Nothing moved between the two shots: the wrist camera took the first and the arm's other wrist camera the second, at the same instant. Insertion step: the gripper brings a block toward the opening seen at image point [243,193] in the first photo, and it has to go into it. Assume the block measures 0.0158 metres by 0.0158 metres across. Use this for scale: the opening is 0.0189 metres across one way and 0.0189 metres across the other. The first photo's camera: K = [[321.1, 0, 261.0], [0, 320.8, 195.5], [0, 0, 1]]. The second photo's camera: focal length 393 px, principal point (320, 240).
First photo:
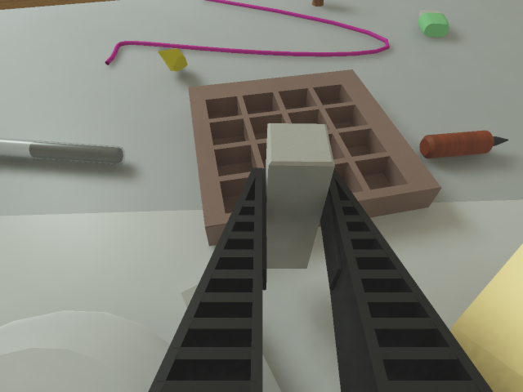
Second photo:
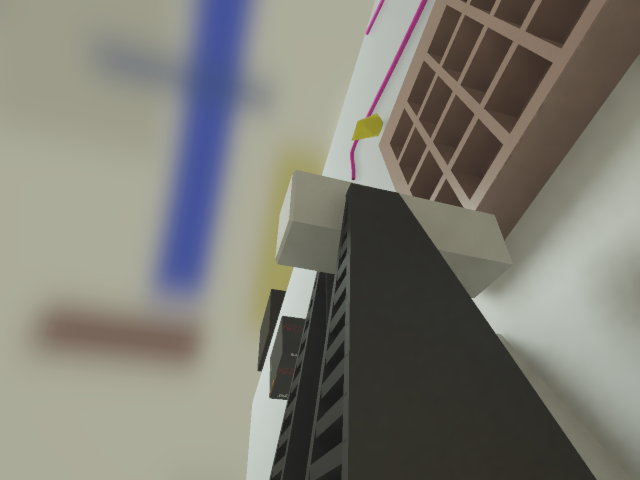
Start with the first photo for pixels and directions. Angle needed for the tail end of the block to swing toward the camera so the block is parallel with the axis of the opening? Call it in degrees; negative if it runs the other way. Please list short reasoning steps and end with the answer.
Tip at (284, 250)
50 mm back along its center line: (297, 153)
If it were straight, that would be at (295, 154)
The difference has a component of 0.6 px away from the camera
At about 2.64 px/mm, that's 0.6 / 2.64 = 0.2 mm
Its tail end leans asin(0.2 / 50) = 0° that way
Answer: 0
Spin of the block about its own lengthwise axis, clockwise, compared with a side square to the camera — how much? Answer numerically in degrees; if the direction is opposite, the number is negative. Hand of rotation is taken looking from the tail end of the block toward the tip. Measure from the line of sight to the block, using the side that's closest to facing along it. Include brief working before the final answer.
Across its tip, its midline runs from (265, 250) to (302, 250)
Square to the camera, that would run from (265, 247) to (302, 253)
So it's rolled about 10° counterclockwise
Answer: -10
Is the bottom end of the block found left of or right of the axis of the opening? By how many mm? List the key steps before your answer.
Tip at (284, 250), opening at (243, 193)
Gap along the axis ≈ 3.0 mm
Pushed straight in, it lands at (283, 254)
Its miss has a component of 41.1 px right
Scale that way ≈ 2.39 px/mm
Offset = 41.1 / 2.39 = 17.2 mm
Answer: Right, 17.2 mm
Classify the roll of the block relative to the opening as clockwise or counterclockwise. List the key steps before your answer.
Across its tip, its midline runs from (265, 250) to (302, 250)
Matched to the opening, that would run from (265, 253) to (302, 247)
So it's rolled about 12° clockwise
Answer: Clockwise
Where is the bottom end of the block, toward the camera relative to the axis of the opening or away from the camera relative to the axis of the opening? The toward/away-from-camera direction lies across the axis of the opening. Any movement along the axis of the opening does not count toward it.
Toward
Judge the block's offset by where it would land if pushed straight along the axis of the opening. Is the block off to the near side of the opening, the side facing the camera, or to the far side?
near
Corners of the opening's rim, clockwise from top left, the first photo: (219, 181), (259, 175), (268, 206), (225, 213)
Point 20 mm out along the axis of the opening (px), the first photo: (241, 161)
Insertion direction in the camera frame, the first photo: [-0.01, 0.64, 0.77]
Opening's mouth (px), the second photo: (441, 215)
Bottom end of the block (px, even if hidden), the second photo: (486, 257)
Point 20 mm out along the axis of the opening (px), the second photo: (388, 204)
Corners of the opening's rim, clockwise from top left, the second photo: (446, 178), (464, 209), (437, 253), (423, 220)
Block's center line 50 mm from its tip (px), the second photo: (300, 220)
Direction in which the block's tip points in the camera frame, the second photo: [0.96, 0.18, 0.21]
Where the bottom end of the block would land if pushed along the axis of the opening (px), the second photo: (496, 259)
